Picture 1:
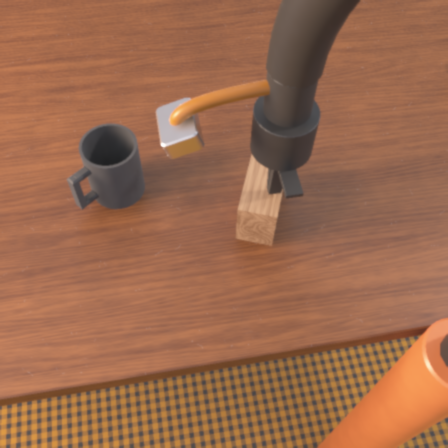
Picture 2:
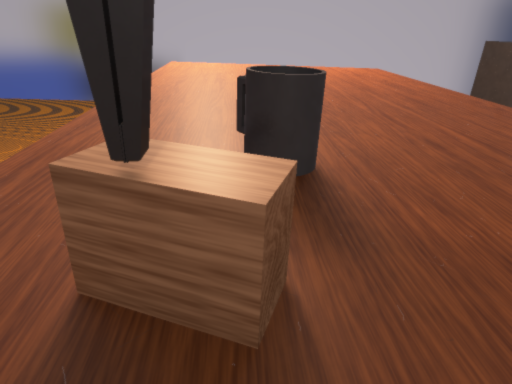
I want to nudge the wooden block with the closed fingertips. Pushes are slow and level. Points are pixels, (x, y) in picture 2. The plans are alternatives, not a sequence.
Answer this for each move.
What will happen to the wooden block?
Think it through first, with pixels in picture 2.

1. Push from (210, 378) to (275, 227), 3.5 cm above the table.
Center of mass: (182, 229)
Looking along the push, its line passes 4.2 cm right of the center of mass.
Pushing on the right turns it counterclockwise.
Answer: It slides, and turns counterclockwise by about 40° (seen from above).

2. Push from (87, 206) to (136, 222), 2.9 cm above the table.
Center of mass: (182, 229)
The line of the push goes through the center of mass.
That leaves almost no lever to turn it.
Answer: It slides along with almost no turn.

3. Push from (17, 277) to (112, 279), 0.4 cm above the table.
Center of mass: (182, 229)
Looking along the push, its line passes 0.1 cm right of the center of mass.
That leaves almost no lever to turn it.
Answer: It slides along with almost no turn.
